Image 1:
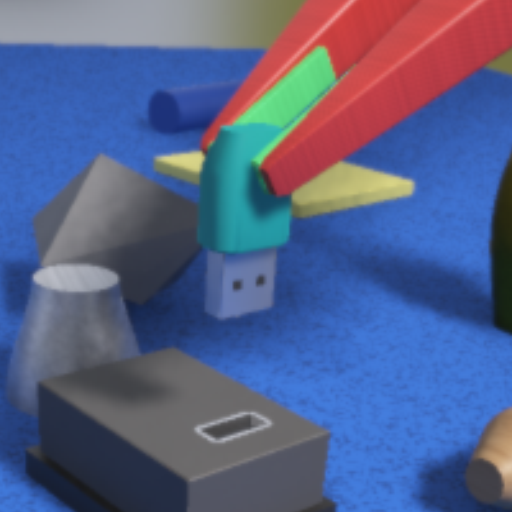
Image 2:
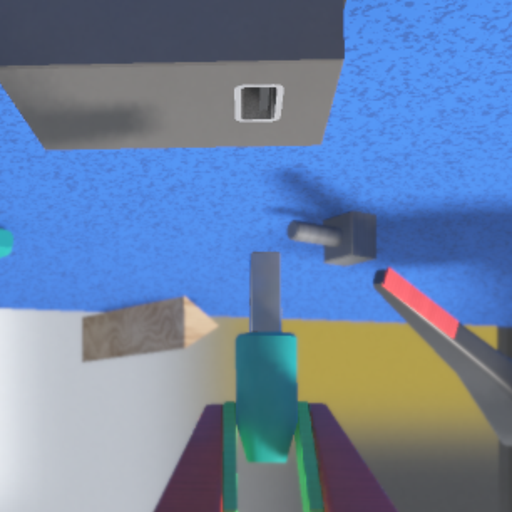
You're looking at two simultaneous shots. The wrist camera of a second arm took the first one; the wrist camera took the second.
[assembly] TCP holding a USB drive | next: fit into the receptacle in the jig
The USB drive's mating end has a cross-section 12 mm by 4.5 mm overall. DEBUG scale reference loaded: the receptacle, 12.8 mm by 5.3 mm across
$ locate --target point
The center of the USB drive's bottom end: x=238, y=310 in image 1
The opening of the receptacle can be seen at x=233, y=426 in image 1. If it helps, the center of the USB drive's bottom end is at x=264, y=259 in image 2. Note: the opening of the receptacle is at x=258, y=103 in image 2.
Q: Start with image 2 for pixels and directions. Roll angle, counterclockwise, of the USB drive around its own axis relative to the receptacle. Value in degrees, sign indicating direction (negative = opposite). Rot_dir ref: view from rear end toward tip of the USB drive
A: -1
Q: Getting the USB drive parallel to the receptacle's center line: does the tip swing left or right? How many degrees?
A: 0°
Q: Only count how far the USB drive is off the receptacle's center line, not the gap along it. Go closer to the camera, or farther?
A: Closer.
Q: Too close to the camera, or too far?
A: Too far.
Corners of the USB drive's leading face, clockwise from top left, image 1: x=203, y=312, x=256, y=300, x=272, y=308, x=220, y=320
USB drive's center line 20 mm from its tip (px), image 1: x=246, y=195
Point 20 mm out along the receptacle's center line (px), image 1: x=240, y=326
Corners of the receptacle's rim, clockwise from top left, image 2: x=241, y=87, x=277, y=86, x=274, y=118, x=241, y=119
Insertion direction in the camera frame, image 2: [-0.01, -1.00, 0.02]
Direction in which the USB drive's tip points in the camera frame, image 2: [-0.01, -1.00, 0.02]
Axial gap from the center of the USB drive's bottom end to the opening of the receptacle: 2.3 cm
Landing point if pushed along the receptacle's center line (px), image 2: x=262, y=107
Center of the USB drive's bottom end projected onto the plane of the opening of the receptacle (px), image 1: x=230, y=429
